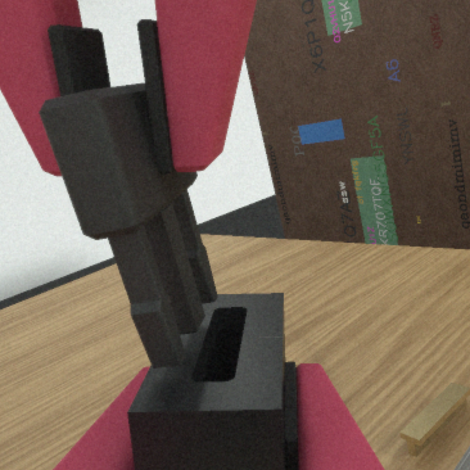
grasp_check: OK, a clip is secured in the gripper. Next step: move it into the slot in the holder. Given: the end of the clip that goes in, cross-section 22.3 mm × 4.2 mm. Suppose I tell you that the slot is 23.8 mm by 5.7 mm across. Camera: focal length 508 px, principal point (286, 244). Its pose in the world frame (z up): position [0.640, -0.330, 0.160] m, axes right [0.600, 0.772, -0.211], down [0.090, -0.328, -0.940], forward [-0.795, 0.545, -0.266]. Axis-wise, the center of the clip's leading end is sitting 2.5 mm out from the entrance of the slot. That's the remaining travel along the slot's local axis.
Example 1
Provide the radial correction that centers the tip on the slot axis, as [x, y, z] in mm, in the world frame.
[1.8, 4.4, -0.9]

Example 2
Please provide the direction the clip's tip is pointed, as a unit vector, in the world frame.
[-0.04, 0.03, -1.00]

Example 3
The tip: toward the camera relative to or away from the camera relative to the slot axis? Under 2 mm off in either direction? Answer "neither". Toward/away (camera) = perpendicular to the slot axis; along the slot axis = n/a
neither

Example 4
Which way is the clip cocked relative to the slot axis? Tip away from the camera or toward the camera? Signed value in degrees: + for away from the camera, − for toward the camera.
1

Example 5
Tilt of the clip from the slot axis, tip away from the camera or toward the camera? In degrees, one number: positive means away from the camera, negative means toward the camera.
1

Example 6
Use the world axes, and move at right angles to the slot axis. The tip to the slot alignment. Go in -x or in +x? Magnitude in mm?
+x, 1.8 mm

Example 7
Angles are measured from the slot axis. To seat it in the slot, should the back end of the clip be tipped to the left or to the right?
right

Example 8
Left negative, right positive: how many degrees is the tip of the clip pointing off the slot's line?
11°

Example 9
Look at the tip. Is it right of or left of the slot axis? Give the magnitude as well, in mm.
Left, 4.8 mm

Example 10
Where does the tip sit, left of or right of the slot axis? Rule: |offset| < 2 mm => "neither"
Left

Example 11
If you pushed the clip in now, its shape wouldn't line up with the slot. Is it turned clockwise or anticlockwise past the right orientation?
It's turned clockwise past it.

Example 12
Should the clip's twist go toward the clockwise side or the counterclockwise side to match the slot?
counterclockwise

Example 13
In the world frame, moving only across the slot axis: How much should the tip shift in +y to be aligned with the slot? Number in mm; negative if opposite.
4.4

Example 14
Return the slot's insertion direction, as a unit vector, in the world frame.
[-0.12, -0.14, -0.98]

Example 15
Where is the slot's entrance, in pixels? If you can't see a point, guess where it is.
(223, 339)

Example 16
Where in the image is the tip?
(189, 328)

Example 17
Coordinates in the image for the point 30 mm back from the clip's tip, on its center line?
(125, 123)

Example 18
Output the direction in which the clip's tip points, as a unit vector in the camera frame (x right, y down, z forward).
[0.21, 0.92, 0.32]

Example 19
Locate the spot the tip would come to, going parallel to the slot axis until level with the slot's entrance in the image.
(190, 343)

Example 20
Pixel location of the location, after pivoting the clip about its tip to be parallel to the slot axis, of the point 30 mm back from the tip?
(170, 117)

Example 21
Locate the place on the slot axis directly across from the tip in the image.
(222, 323)
